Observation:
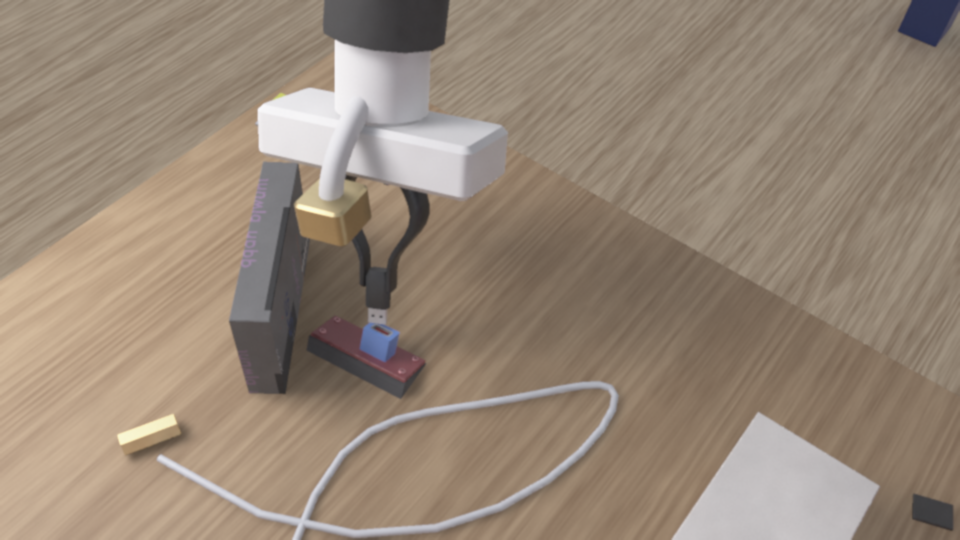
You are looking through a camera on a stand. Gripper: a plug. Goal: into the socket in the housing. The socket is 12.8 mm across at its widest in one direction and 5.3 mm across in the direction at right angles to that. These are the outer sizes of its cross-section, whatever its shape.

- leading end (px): x=377, y=322
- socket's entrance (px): x=381, y=330
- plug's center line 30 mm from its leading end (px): x=378, y=281
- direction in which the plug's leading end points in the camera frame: [-0.06, 0.90, 0.43]
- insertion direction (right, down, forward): [-0.22, 0.84, 0.50]
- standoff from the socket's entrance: 3.8 mm
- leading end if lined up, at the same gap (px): x=382, y=325
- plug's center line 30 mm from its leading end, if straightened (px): x=385, y=284

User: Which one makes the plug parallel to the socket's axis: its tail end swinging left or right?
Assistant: right

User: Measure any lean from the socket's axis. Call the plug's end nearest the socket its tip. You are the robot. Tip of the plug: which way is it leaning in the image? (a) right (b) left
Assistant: a

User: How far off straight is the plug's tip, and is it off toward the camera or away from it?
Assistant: 5°, toward the camera

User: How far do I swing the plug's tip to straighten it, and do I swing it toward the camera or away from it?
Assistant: 5°, away from the camera

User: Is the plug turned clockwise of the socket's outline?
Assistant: No.

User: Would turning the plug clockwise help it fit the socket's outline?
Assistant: Yes.

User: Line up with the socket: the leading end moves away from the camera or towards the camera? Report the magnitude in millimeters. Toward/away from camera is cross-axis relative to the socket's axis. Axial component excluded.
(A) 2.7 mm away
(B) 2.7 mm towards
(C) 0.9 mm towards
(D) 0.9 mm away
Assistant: B

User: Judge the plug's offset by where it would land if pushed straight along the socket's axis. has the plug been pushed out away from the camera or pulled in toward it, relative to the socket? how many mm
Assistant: pushed out away from the camera, 2.7 mm

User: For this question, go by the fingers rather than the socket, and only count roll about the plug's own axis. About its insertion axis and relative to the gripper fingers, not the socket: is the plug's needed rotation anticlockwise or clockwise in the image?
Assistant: clockwise
